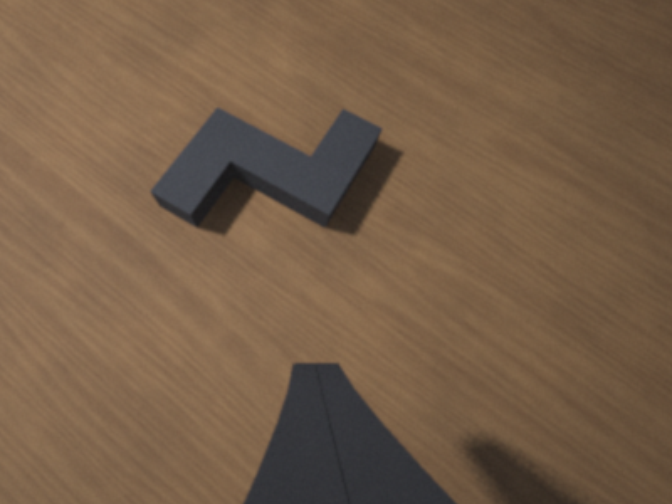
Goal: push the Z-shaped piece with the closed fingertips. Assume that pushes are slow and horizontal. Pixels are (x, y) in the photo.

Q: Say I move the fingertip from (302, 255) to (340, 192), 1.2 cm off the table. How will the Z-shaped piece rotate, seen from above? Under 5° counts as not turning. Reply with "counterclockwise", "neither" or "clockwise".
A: counterclockwise
